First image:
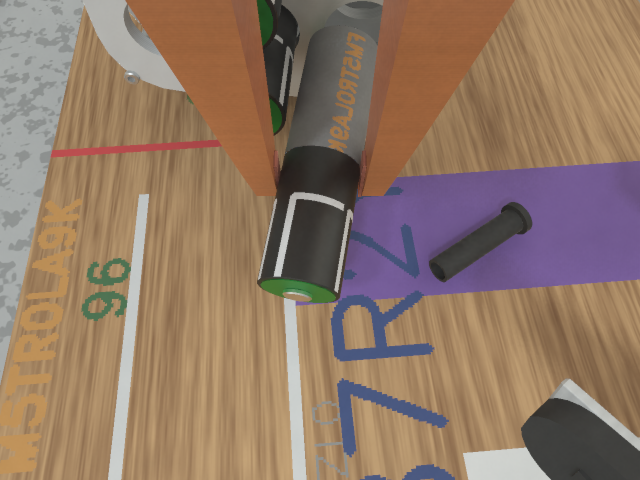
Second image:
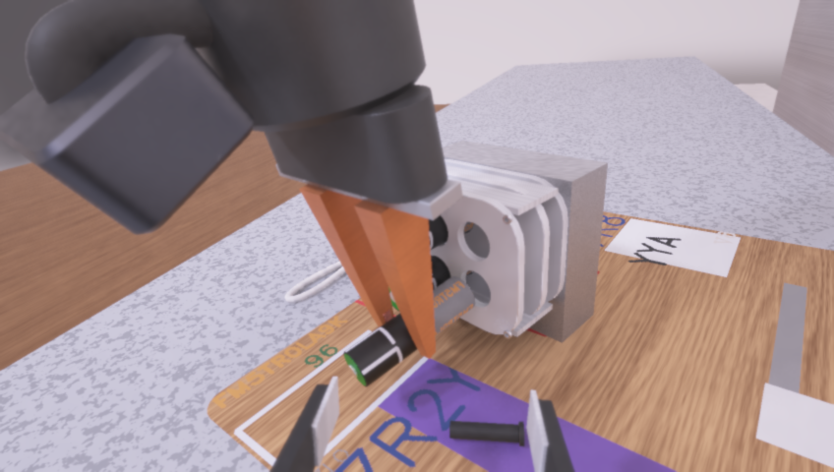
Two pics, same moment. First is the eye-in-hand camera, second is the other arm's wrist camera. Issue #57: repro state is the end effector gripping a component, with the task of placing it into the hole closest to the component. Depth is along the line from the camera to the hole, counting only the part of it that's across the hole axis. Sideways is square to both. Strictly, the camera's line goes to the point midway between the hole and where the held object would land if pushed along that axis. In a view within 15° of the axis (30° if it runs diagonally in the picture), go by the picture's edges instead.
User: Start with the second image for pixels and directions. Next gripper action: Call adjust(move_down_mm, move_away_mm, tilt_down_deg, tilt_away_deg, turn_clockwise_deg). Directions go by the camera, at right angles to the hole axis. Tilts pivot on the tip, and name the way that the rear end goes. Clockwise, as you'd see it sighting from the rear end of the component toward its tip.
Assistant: adjust(1.9, -4.2, -3, -11, 0)
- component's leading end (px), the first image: (343, 50)
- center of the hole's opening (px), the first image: (361, 35)
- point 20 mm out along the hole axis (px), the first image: (359, 90)
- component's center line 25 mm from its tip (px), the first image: (328, 133)
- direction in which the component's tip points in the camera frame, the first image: [0.17, -0.93, 0.34]
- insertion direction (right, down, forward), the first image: [0.06, -0.86, 0.51]
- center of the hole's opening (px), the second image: (474, 288)
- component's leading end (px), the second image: (462, 291)
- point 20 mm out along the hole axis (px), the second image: (447, 306)
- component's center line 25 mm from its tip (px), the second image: (424, 319)
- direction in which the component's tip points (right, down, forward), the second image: [0.77, -0.47, 0.43]
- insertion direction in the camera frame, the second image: [0.73, -0.35, 0.59]
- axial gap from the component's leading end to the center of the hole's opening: 4.1 mm
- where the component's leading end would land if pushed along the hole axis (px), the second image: (468, 288)
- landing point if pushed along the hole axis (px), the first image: (344, 39)
